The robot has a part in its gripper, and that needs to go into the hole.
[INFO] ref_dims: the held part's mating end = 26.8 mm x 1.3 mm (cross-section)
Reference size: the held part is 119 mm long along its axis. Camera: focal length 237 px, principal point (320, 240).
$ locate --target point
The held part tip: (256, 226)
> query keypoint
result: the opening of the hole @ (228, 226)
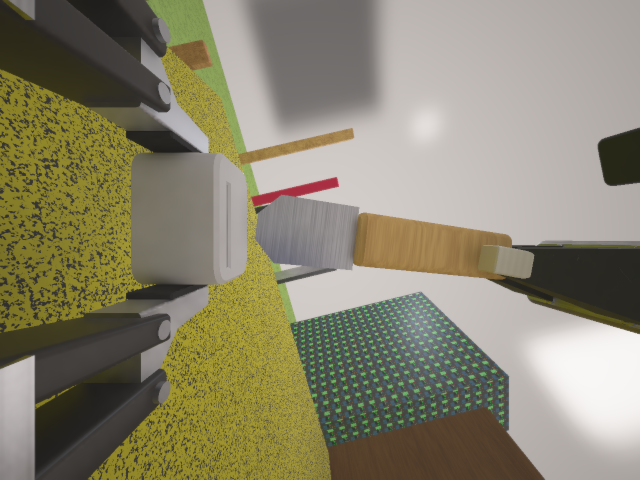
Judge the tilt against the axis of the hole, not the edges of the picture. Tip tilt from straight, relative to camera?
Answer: 13° toward the camera.
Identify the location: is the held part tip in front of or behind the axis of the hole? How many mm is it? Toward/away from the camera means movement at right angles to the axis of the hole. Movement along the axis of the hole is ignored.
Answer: 10.8 mm behind
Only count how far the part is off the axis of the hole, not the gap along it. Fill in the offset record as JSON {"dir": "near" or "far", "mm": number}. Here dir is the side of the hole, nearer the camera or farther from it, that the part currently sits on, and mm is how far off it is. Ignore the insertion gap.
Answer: {"dir": "far", "mm": 10.8}
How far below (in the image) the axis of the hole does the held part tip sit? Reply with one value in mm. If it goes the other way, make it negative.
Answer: 0.1
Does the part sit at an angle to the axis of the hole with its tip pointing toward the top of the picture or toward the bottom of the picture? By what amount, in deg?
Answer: 7 degrees up
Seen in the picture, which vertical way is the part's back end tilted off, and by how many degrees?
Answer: Down, 7°
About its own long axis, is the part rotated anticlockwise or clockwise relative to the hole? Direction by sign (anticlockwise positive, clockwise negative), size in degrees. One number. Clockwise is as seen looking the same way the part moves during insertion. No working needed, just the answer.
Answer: 0
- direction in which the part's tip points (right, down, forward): [-0.97, -0.11, -0.24]
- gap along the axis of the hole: 6.5 mm
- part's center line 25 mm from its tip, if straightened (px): (321, 226)
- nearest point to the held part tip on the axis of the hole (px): (248, 226)
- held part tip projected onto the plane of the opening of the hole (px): (239, 226)
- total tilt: 15 degrees
